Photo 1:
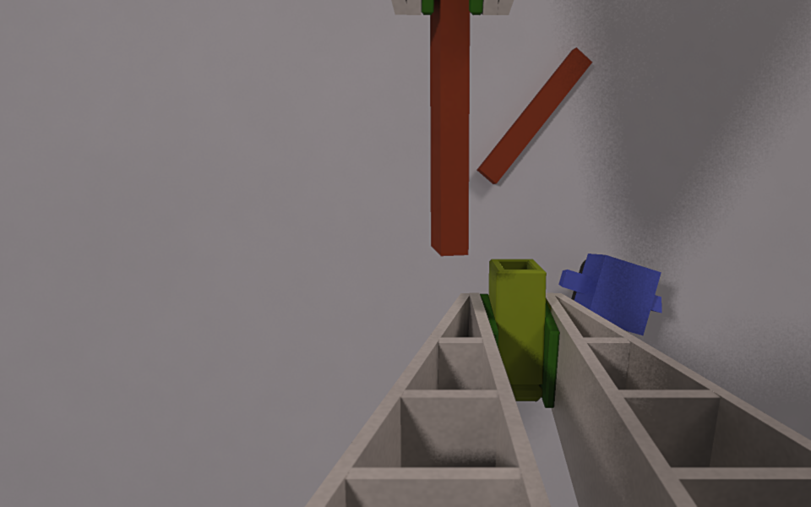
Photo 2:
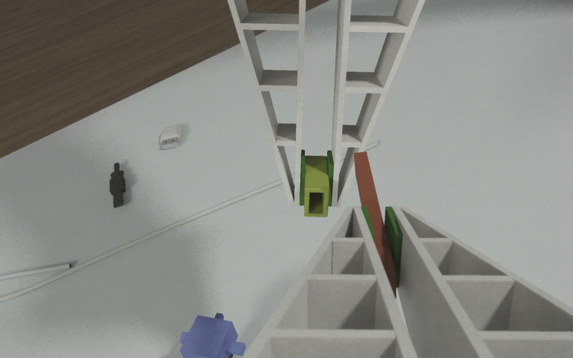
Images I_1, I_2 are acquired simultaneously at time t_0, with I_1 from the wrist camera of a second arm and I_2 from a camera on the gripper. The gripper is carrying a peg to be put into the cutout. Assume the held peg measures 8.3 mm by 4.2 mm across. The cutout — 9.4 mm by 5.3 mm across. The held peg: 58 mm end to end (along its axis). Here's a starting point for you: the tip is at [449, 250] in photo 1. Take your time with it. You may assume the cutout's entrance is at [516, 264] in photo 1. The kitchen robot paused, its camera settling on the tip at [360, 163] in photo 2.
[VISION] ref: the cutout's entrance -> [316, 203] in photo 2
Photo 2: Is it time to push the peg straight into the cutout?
Not yet. Tilt the peg's tail end 2 degrees away from the camera, pivoting on its tip. Turn it 8 degrees clockwise, as seen from its tail end. Shift the peg 16 mm left and 19 mm away from the camera. Then push it straight in.
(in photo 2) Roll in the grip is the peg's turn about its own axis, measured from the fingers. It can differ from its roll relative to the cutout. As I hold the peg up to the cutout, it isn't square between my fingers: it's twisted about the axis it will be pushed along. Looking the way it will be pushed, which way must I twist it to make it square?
Clockwise
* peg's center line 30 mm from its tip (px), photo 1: [449, 45]
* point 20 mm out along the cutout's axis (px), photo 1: [519, 153]
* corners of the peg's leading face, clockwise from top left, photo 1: [430, 245], [456, 244], [468, 255], [440, 256]
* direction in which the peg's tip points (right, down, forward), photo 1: [0.01, 0.98, 0.20]
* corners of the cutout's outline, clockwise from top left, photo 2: [309, 192], [324, 193], [323, 214], [308, 213]
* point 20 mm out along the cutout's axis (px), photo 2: [317, 239]
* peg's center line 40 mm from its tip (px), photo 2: [376, 238]
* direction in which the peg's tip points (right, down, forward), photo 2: [0.01, -0.52, 0.85]
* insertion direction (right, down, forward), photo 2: [0.02, -0.55, 0.83]
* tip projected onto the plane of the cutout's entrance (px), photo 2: [359, 153]
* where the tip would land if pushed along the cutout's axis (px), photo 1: [448, 289]
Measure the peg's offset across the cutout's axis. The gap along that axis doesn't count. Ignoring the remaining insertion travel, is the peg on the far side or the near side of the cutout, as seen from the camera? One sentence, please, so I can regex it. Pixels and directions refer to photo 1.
It is on the near side.
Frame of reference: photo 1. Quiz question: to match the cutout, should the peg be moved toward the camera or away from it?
Away from it
